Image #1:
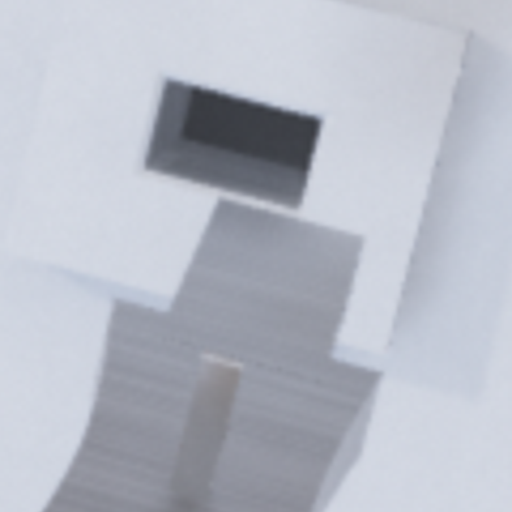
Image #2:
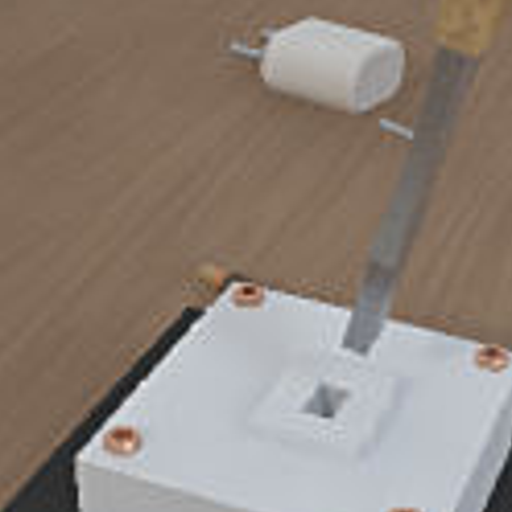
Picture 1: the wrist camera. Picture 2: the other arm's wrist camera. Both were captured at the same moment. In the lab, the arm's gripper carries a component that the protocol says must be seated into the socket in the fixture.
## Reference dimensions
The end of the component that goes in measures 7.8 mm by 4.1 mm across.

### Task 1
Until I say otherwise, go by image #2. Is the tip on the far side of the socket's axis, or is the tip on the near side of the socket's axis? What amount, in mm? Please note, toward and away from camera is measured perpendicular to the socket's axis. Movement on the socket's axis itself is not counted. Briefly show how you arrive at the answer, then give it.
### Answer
Tip at (361, 340), socket at (326, 399)
Gap along the axis ≈ 9.8 mm
Pushed straight in, it lands at (356, 389)
Its miss has a component of 12.0 px to the far side
Scale that way ≈ 3.55 px/mm
Offset = 12.0 / 3.55 = 3.4 mm
Final answer: Far side, 3.4 mm

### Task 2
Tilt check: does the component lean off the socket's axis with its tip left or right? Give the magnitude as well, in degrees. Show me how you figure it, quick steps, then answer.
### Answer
Tip at (361, 340)
50 mm back along its center line: (458, 63)
If it were straight, that would be at (389, 45)
The difference has a component of 69.8 px right
At about 7.23 px/mm, that's 69.8 / 7.23 = 9.7 mm
Its rear end leans asin(9.7 / 50) = 11° that way, so its tip points left
Final answer: Left, 11 deg

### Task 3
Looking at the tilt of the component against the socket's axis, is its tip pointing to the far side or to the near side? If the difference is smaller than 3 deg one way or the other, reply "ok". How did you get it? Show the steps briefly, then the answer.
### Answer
If it were straight, the component would be seen about 57° from end-on
It's seen about 55° from end-on
Its rear end leans 57 - 55 = 2° to the near side, so its tip points to the far side
Final answer: ok

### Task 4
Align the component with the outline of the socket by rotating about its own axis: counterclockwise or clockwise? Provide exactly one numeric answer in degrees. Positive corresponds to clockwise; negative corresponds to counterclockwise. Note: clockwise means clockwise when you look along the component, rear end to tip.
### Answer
-1

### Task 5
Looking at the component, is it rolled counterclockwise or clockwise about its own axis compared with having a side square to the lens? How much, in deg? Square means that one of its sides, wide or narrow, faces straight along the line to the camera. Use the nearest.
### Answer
Can't tell exactly from this view: probably between 23 deg clockwise and 12 deg counterclockwise. A closer look or another angle would help.

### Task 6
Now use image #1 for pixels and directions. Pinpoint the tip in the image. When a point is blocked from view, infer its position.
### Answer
(283, 251)

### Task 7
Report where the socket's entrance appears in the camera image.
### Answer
(231, 144)

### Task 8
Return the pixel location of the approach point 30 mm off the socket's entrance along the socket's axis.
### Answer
(166, 207)

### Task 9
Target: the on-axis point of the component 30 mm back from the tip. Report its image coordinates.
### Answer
(202, 468)

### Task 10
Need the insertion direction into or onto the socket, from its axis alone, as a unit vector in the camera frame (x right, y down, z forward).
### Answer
[0.20, -0.07, 0.98]

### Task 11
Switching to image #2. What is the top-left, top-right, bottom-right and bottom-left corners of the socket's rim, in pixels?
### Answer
(321, 381), (351, 389), (331, 418), (301, 409)

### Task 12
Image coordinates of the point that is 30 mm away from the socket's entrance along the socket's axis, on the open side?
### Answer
(338, 237)

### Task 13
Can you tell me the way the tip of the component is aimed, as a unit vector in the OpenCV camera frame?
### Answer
[-0.26, 0.71, 0.66]

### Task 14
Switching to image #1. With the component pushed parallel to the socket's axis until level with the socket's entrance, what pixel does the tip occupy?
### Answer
(299, 228)

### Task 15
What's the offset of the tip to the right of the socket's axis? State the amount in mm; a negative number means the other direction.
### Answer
3.7

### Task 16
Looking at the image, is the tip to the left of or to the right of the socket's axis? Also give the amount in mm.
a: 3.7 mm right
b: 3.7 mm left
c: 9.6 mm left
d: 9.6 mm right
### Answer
a

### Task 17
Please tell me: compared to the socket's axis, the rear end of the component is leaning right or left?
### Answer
Left
